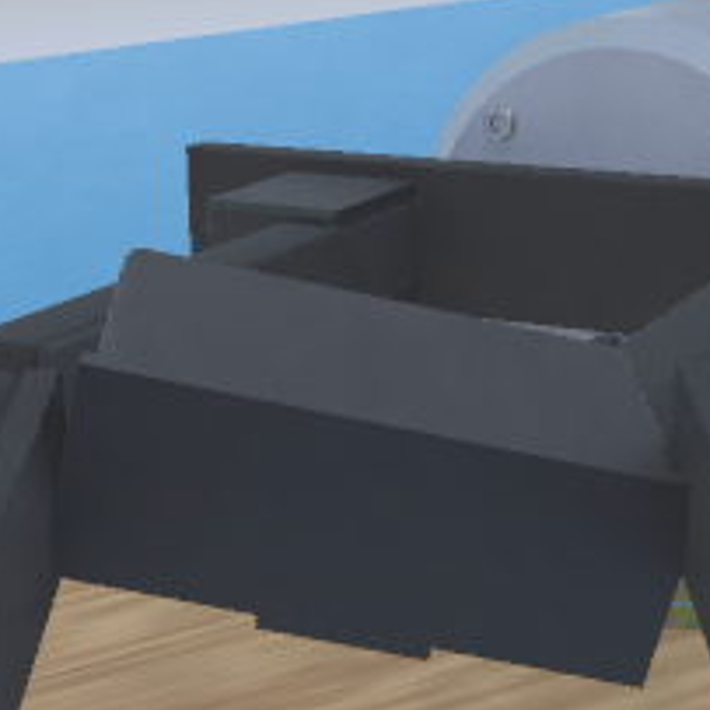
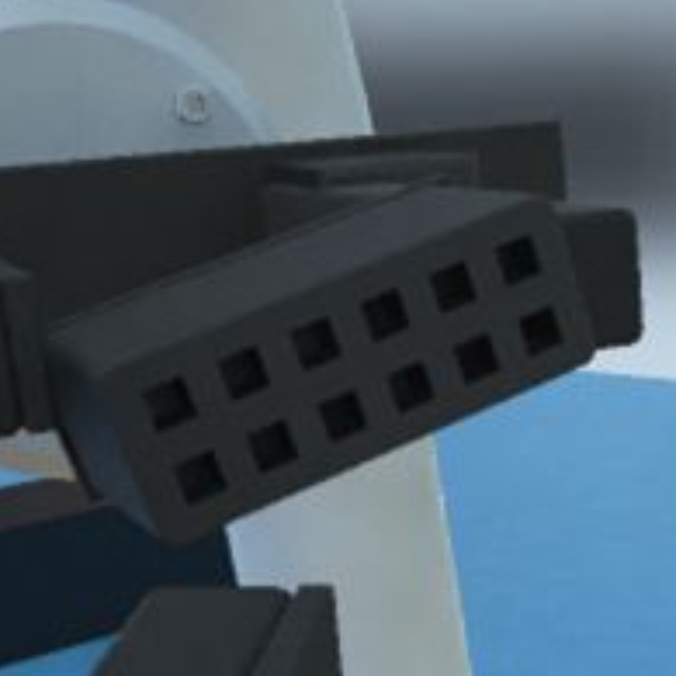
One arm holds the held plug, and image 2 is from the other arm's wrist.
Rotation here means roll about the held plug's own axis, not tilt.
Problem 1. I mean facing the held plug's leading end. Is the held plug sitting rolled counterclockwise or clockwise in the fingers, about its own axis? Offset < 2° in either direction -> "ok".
counterclockwise
